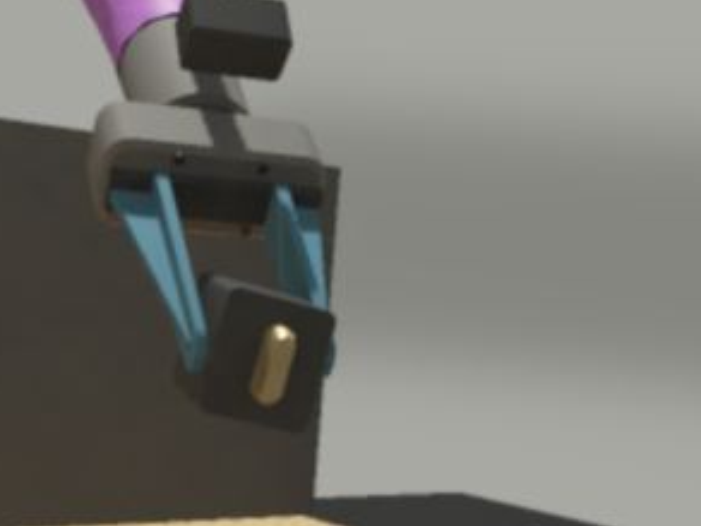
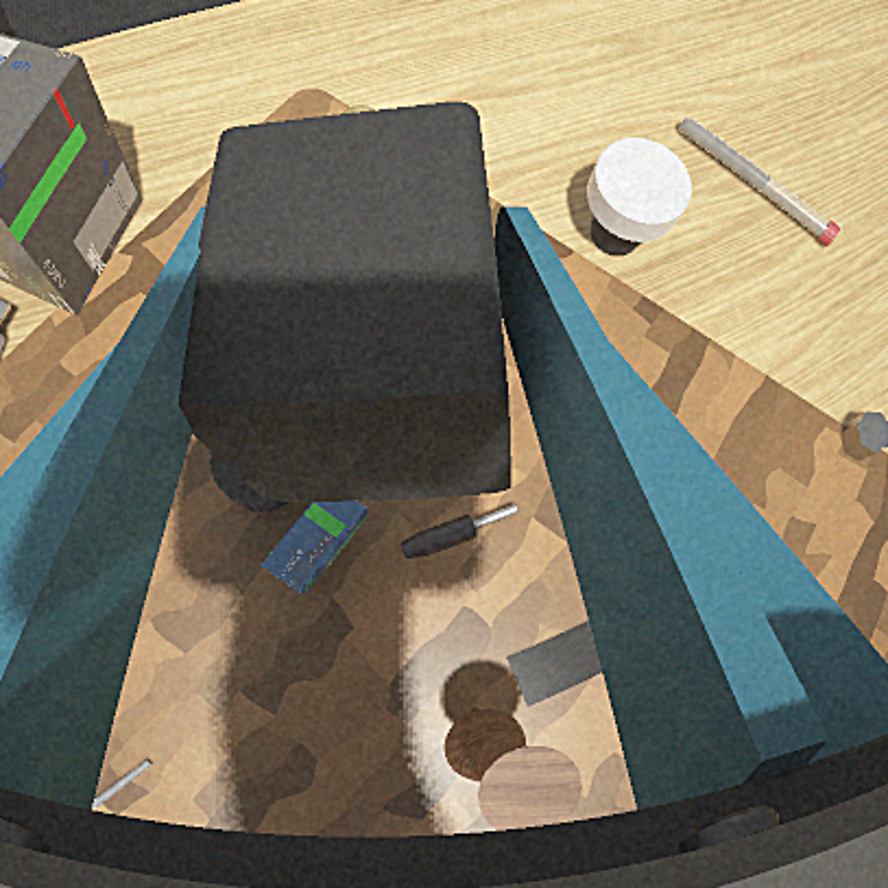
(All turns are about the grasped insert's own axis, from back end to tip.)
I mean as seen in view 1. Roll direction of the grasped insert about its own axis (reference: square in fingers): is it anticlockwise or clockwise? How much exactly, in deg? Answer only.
Clockwise, 10°
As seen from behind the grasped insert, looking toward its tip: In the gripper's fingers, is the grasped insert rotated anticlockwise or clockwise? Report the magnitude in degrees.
Anticlockwise, 10°
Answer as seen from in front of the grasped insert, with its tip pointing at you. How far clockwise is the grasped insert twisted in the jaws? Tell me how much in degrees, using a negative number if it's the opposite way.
10
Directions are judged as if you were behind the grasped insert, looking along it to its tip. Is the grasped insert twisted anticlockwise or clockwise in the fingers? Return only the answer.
Anticlockwise
